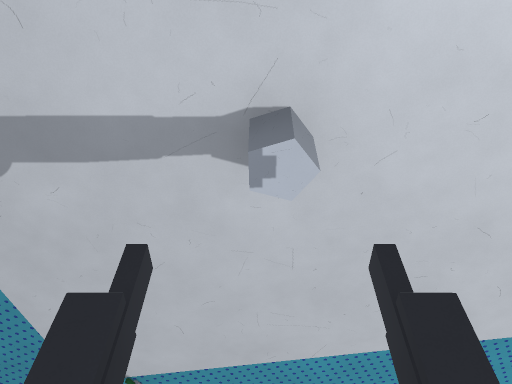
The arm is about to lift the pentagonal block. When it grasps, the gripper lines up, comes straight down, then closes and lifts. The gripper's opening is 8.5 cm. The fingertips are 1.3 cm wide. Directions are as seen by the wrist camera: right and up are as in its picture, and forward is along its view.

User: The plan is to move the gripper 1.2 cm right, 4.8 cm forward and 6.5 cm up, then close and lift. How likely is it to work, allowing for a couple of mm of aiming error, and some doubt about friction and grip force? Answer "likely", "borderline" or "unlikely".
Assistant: unlikely

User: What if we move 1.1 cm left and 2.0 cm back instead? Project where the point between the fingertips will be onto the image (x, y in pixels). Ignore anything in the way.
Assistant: (229, 265)

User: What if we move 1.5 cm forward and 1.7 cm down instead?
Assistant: (260, 290)

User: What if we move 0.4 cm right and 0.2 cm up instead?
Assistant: (270, 250)

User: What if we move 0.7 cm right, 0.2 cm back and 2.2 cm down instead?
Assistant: (279, 315)

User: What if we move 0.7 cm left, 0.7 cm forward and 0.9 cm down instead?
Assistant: (242, 274)

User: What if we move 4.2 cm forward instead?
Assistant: (259, 242)

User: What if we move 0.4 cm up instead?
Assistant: (260, 245)
